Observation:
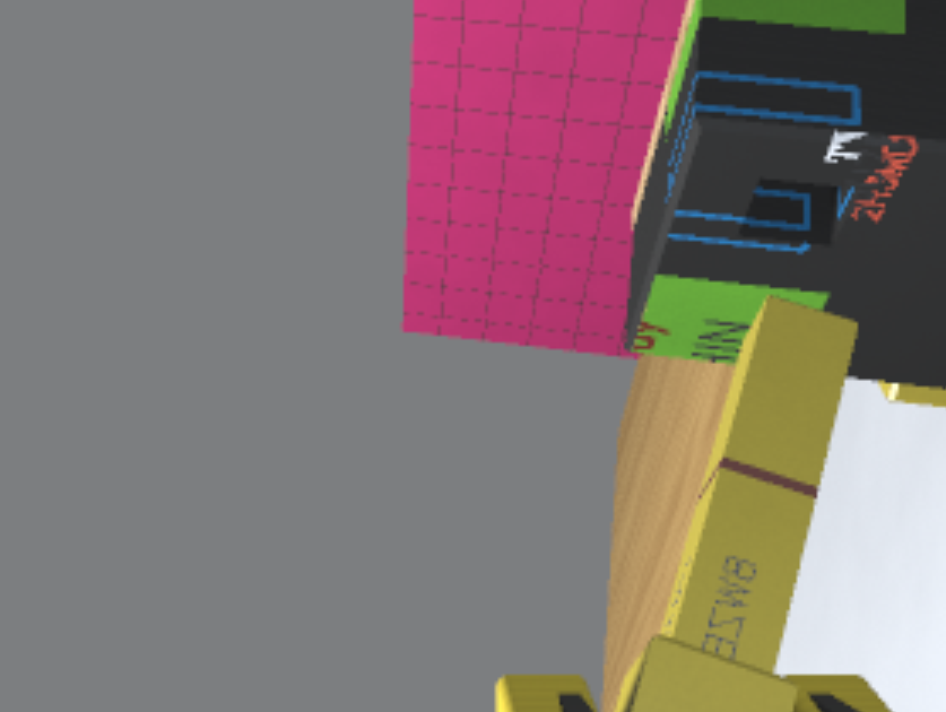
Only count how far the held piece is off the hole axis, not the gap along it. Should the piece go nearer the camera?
No
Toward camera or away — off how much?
3.0 mm toward the camera.
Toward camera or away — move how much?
3.0 mm away from the camera.
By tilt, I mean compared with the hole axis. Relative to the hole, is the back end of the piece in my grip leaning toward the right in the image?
No
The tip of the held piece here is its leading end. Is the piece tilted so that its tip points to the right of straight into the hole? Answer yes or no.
yes
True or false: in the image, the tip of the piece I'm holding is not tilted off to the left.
True
